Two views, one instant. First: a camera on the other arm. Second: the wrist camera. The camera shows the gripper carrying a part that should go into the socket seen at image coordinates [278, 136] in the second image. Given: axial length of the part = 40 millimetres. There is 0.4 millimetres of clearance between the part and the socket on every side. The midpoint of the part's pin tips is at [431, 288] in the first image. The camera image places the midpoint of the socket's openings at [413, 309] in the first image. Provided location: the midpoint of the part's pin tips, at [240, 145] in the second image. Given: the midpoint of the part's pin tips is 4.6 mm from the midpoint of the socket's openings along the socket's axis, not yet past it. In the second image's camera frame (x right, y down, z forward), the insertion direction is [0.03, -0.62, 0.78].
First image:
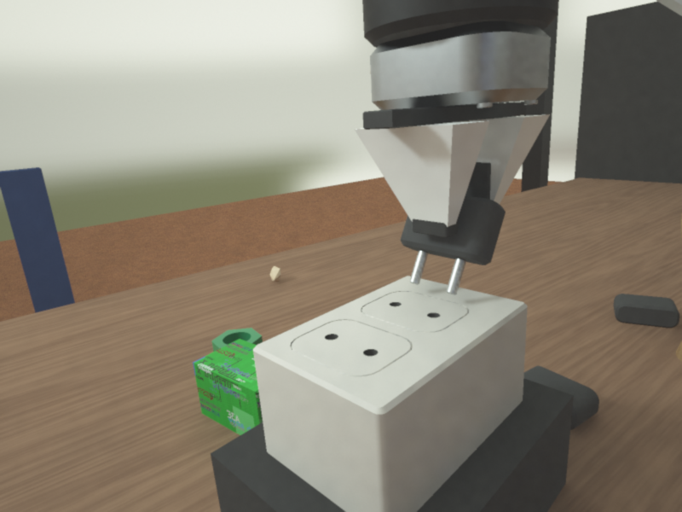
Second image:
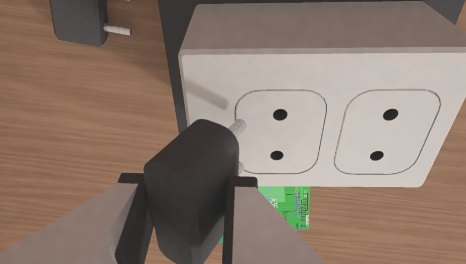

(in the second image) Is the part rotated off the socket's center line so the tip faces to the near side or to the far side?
far side

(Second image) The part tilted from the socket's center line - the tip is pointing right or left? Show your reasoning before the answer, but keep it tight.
Tip at [240, 145]
30 mm back along its center line: [191, 201]
If it were straight, that would be at [239, 214]
The difference has a component of 48.6 px left
At about 3.45 px/mm, that's 48.6 / 3.45 = 14.1 mm
Its tail end leans asin(14.1 / 30) = 28° that way, so its tip points right
Final answer: right

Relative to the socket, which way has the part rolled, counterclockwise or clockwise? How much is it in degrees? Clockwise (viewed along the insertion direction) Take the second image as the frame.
clockwise, 2°

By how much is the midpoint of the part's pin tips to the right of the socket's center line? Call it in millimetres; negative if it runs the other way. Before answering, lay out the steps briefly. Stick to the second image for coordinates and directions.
Tip at [240, 145], socket at [278, 136]
Gap along the axis ≈ 4.6 mm
Pushed straight in, it lands at [241, 136]
Its miss has a component of 37.4 px left
Scale that way ≈ 2.75 px/mm
Offset = 37.4 / 2.75 = 13.6 mm
Final answer: -13.6
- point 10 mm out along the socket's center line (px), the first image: [413, 286]
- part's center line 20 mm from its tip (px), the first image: [445, 243]
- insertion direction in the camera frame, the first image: [0.07, 0.96, 0.29]
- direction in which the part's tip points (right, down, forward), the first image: [-0.29, 0.95, -0.04]
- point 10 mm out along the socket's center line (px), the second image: [280, 154]
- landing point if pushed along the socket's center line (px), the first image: [432, 298]
